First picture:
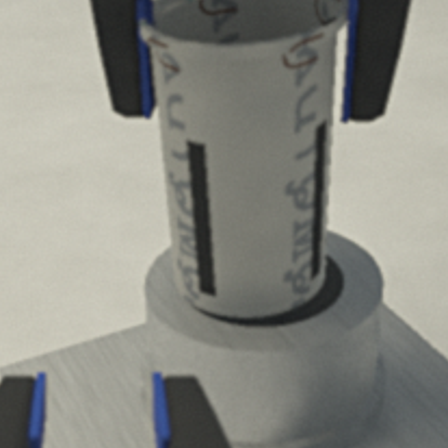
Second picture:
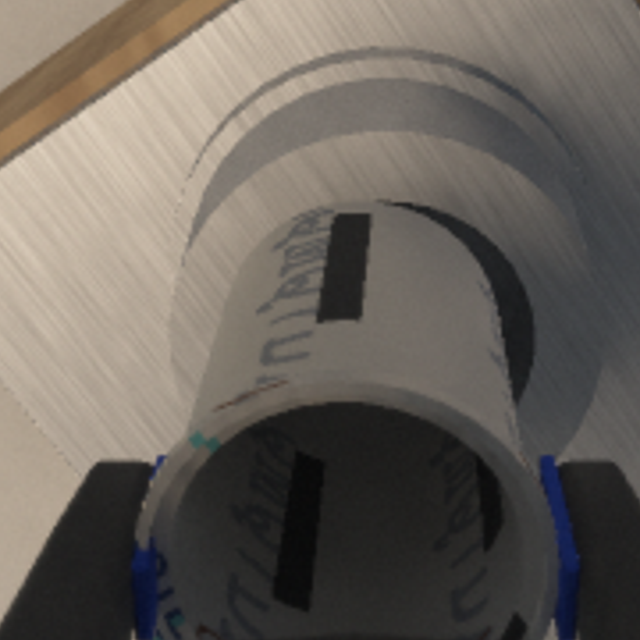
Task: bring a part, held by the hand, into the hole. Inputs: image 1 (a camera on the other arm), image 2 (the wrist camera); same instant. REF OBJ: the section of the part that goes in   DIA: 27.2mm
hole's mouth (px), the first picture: (261, 280)
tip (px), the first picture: (248, 273)
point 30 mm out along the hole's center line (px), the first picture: (263, 124)
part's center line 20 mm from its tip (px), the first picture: (246, 174)
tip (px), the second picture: (360, 334)
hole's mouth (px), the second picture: (386, 344)
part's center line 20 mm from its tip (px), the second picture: (355, 419)
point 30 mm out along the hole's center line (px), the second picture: (389, 479)
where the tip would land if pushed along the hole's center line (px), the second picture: (361, 333)
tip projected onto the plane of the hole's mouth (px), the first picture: (248, 275)
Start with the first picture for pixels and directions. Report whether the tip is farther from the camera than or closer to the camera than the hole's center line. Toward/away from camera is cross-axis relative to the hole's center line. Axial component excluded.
farther
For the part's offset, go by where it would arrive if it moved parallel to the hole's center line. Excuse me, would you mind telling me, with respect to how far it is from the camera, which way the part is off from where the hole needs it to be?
Too far from the camera
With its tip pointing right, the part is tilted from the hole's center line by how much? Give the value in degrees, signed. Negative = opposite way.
1
